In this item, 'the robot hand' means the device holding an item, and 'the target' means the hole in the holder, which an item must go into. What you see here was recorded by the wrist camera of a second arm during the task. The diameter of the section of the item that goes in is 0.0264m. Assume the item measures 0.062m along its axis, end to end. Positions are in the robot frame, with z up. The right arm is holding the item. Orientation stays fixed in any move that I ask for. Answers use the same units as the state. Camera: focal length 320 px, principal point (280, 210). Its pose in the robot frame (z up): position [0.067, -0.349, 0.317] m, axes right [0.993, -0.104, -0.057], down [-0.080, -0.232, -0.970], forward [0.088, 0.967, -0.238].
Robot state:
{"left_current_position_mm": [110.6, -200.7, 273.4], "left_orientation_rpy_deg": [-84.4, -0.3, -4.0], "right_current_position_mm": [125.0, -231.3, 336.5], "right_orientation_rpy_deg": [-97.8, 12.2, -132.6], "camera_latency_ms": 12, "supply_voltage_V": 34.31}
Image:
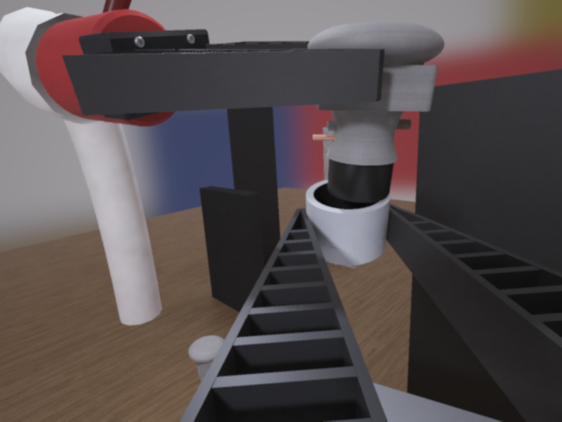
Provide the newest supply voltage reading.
34.31 V
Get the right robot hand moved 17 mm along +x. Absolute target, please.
[142.0, -231.3, 336.5]
